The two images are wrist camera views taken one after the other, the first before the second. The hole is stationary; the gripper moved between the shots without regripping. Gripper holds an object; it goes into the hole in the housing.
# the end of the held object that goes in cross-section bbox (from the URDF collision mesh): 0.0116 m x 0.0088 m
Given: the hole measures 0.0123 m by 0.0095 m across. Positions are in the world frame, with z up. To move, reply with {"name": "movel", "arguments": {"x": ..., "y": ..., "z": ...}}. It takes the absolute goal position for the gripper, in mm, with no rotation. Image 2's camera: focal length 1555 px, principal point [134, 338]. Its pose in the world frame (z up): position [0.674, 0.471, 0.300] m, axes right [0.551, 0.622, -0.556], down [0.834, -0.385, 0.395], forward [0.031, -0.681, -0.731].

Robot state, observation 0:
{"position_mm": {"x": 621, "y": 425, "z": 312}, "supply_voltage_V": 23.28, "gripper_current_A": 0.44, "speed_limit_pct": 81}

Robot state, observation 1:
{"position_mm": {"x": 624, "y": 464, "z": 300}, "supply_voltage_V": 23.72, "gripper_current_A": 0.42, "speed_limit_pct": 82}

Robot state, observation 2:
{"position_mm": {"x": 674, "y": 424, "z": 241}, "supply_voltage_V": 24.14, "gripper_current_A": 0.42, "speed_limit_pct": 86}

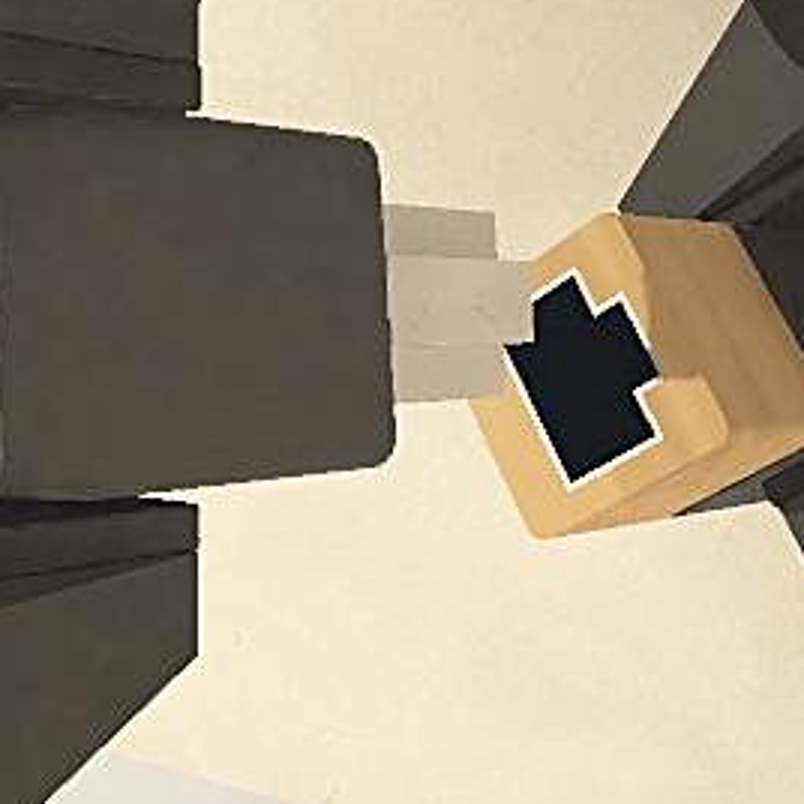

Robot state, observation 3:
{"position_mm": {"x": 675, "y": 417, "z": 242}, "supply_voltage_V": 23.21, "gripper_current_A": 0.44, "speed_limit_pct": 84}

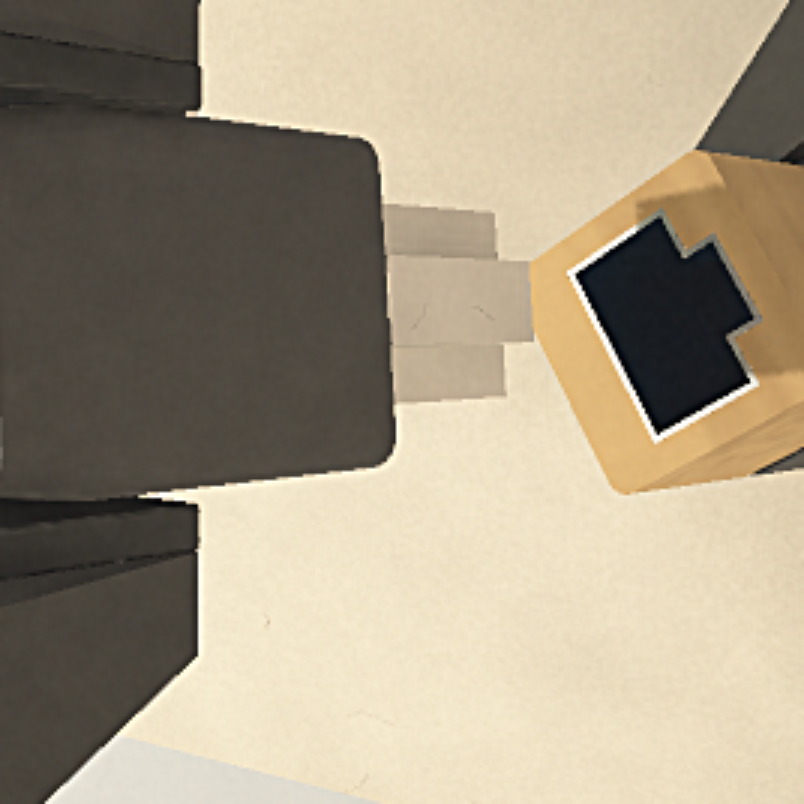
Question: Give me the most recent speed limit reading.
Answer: 84%
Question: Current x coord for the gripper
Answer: 675 mm
